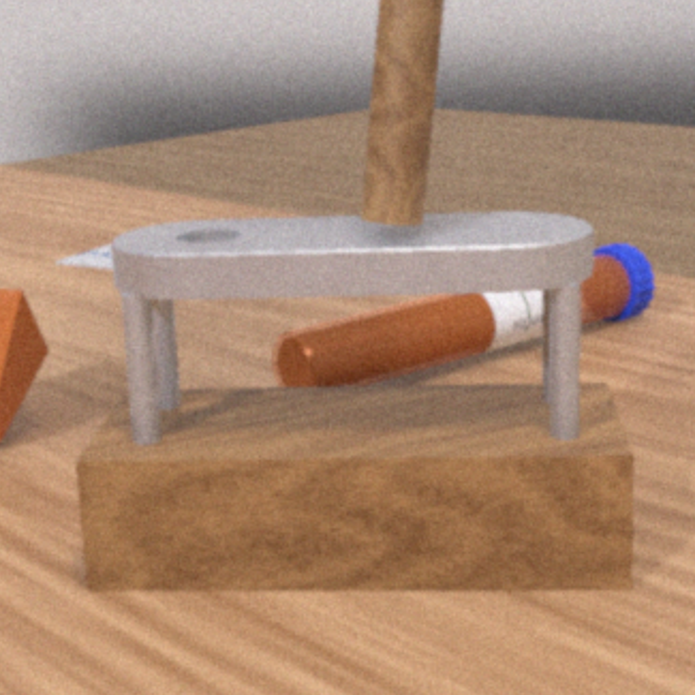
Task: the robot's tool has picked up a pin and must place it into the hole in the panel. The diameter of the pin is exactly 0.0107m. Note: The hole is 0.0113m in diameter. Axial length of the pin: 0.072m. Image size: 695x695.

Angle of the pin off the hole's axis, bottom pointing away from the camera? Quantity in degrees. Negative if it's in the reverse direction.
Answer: -4
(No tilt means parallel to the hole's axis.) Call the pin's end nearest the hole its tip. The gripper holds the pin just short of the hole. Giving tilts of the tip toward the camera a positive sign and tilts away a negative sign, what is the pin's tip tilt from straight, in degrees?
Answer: +4°
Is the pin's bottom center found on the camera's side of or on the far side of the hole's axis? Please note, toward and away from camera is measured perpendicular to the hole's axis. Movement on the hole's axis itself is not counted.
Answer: Camera's side
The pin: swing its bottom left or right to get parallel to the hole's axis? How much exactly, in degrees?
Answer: 7° right
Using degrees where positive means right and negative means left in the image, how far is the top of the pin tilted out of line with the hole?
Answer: 7°
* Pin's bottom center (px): (391, 221)
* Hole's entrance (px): (208, 236)
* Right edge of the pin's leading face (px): (423, 223)
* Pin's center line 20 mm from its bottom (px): (402, 102)
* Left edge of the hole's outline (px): (176, 237)
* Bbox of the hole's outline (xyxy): [175, 229, 240, 242]
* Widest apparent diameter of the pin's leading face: 63 px
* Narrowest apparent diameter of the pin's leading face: 7 px
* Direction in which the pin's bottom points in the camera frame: [-0.08, 0.98, 0.17]
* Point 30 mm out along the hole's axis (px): (197, 62)
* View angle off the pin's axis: 84°
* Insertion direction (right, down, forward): [0.04, 0.97, 0.25]
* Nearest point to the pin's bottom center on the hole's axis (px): (207, 220)
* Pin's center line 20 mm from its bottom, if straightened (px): (388, 102)
